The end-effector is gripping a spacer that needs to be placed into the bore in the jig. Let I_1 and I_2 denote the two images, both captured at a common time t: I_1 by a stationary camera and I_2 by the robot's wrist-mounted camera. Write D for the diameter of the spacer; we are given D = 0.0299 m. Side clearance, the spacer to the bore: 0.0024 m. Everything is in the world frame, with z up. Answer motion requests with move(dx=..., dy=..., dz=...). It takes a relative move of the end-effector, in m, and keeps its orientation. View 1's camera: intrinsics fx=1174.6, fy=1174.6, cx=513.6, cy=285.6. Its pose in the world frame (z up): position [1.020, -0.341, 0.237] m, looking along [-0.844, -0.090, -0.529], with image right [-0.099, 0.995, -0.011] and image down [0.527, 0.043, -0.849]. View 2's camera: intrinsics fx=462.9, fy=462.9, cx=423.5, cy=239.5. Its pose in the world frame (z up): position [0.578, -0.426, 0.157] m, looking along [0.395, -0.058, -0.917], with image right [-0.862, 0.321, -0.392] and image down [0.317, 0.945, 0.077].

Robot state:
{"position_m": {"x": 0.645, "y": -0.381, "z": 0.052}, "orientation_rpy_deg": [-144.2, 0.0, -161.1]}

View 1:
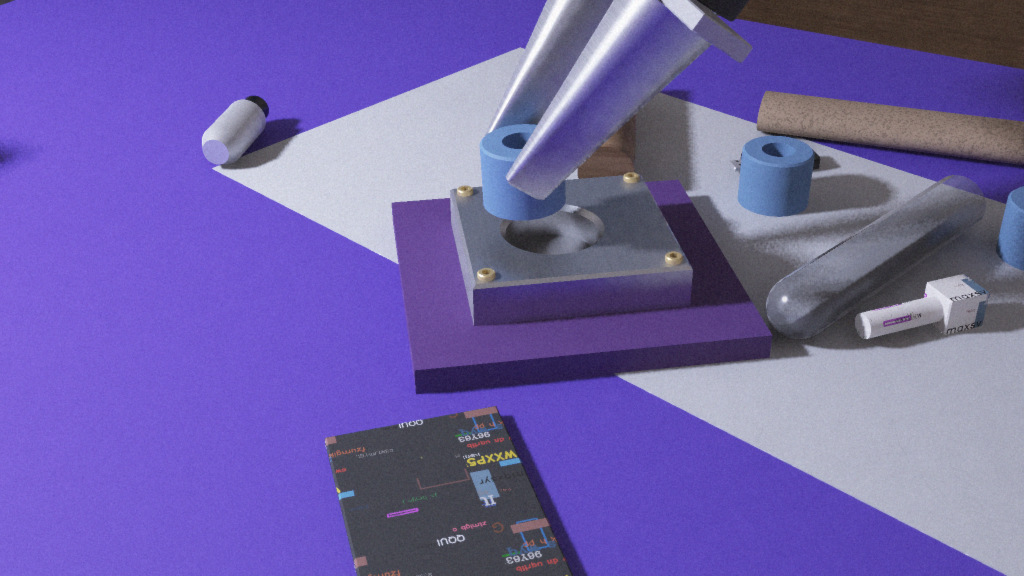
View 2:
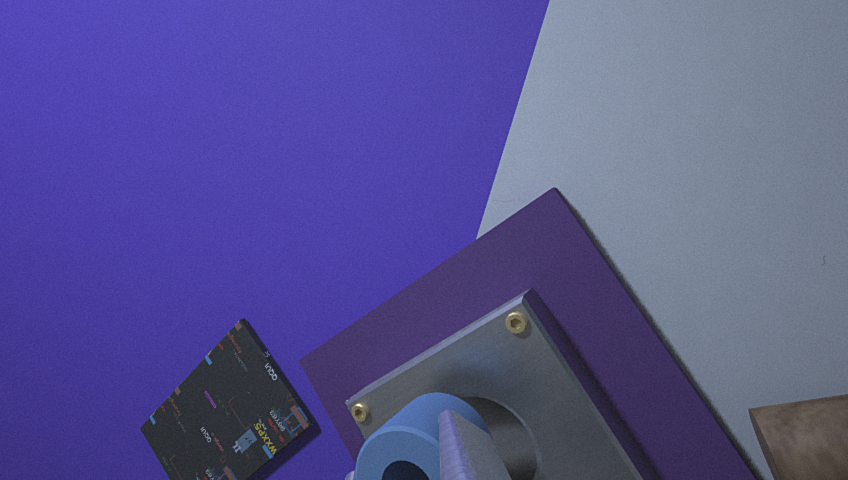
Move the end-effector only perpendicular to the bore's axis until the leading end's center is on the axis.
move(dx=-0.003, dy=0.010, dz=0.000)

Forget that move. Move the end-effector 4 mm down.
move(dx=0.000, dy=0.000, dz=-0.004)

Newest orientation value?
[-144.2, 0.0, -161.1]
